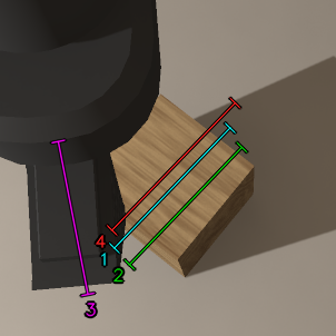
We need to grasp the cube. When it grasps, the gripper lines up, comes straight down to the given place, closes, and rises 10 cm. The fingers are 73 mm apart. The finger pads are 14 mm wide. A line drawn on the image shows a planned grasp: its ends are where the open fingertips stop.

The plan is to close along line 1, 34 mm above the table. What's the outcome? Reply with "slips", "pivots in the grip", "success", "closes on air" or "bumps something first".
success
